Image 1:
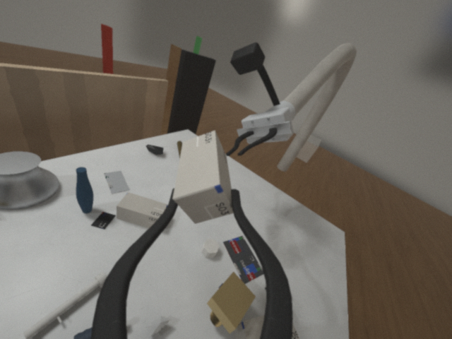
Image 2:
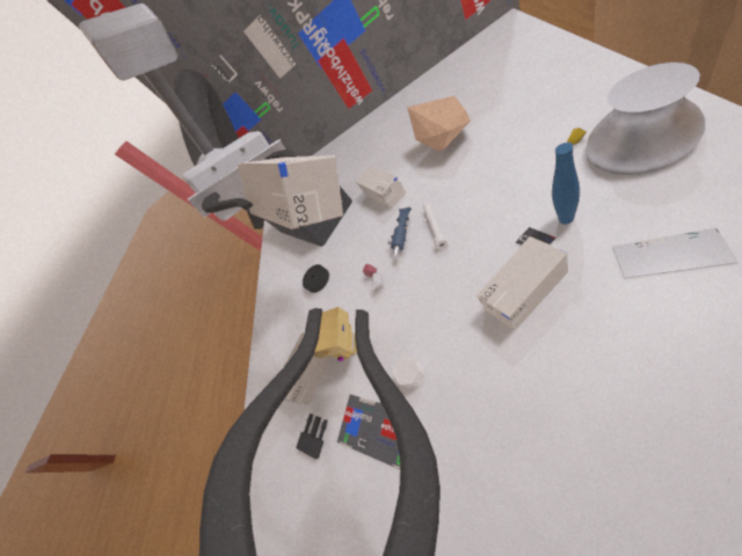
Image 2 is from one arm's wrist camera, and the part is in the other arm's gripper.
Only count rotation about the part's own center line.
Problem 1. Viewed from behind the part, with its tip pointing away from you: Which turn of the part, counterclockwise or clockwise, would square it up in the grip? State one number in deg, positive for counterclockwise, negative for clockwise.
-23.7
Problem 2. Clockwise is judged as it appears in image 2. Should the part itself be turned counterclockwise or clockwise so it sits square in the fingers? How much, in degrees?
23.7 degrees counterclockwise
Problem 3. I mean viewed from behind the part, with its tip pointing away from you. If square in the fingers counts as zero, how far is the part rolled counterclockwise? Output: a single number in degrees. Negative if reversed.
+23.7
